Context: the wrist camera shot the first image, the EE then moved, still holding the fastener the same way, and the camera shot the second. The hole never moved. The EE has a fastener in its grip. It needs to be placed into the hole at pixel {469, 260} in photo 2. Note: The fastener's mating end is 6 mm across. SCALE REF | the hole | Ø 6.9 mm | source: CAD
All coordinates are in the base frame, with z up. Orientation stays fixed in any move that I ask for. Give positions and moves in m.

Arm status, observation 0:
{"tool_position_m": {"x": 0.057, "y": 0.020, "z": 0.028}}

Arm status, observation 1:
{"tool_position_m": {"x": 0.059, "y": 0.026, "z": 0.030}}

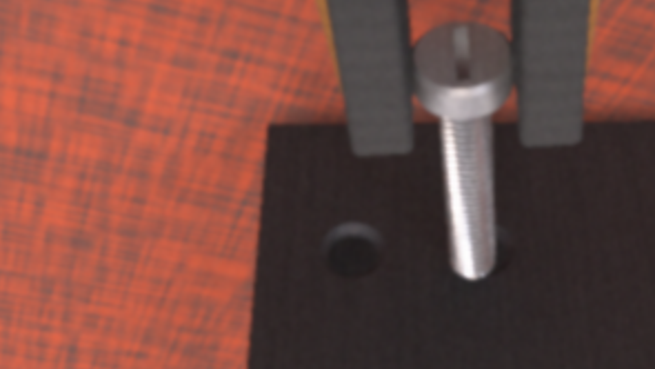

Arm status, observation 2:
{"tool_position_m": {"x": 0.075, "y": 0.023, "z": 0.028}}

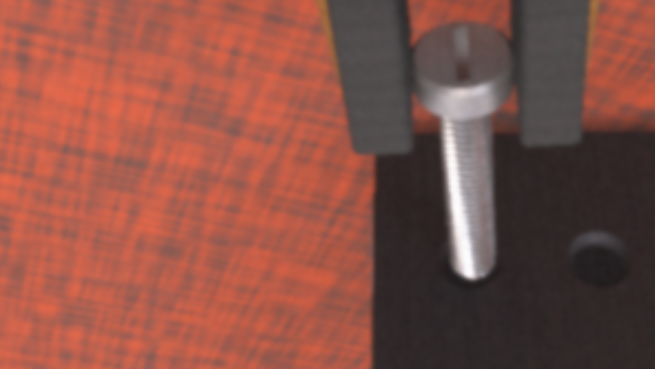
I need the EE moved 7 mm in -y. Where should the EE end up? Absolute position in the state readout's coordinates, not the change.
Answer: {"x": 0.075, "y": 0.016, "z": 0.028}
